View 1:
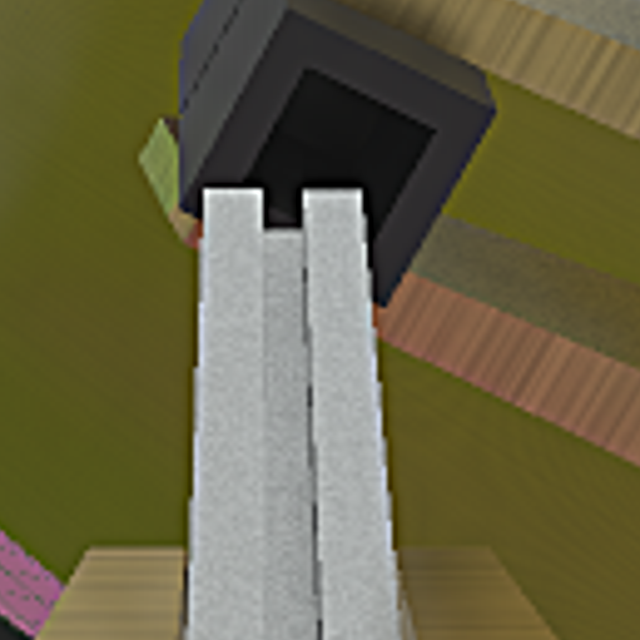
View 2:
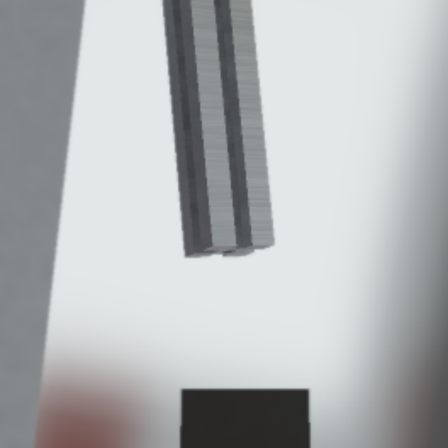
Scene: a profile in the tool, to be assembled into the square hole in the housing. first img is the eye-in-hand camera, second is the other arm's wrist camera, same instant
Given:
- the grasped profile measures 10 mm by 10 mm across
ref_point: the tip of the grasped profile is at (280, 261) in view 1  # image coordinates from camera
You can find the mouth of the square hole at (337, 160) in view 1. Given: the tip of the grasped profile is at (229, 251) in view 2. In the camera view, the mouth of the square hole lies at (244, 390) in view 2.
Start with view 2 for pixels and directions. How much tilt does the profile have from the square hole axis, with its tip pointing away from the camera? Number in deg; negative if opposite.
1

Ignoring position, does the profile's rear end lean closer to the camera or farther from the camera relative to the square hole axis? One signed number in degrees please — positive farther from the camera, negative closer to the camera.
-1

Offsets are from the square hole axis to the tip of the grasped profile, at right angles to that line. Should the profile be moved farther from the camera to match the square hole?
No

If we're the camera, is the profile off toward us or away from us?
away from us

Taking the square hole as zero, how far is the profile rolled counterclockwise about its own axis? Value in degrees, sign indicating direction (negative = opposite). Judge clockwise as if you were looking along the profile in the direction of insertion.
26

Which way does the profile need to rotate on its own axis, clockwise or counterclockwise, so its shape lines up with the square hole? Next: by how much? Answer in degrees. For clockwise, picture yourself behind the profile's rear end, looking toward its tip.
clockwise, 26 degrees

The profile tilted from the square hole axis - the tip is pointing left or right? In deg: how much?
right, 5 degrees

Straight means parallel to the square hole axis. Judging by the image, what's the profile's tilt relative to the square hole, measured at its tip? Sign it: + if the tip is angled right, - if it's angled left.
5°

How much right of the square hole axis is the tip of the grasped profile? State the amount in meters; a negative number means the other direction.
-0.0021

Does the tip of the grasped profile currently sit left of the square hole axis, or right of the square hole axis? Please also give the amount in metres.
left, 0.0021 m

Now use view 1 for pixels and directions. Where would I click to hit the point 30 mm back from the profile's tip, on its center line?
(285, 502)

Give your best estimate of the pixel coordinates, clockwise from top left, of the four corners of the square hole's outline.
(306, 65), (436, 130), (367, 253), (237, 191)

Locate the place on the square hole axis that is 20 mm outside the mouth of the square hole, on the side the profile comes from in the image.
(352, 259)

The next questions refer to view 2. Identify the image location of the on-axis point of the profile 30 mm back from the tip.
(210, 53)

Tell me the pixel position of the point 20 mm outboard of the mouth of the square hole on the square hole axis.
(243, 249)

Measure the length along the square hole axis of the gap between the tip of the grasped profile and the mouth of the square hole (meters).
0.0203 m

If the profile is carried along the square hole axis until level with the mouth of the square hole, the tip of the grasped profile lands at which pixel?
(229, 390)

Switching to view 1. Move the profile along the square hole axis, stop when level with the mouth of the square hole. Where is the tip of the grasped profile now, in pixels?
(271, 160)

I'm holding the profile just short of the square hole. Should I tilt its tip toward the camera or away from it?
Away from the camera.

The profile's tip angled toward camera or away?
toward

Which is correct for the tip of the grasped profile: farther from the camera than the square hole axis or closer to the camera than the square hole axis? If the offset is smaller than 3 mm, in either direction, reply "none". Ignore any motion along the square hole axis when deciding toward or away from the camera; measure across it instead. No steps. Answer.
none

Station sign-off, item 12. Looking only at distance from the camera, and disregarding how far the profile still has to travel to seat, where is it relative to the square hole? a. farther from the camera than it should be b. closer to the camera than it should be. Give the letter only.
b
